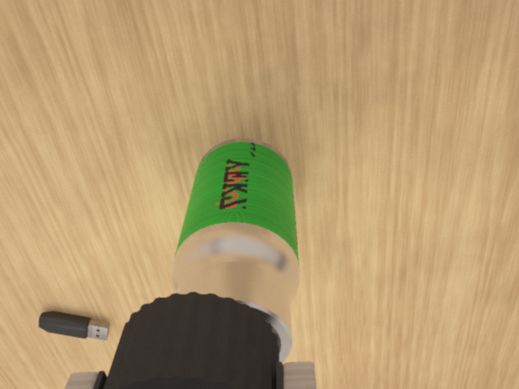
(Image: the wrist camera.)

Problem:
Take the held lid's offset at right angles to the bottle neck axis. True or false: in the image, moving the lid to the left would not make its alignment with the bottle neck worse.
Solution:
False
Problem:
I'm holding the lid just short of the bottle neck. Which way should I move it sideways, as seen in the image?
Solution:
Right.
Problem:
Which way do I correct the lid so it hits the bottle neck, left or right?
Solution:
right
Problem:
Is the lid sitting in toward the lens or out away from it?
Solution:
in
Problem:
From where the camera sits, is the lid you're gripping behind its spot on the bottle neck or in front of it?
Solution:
In front
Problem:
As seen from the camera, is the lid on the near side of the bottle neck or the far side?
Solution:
near
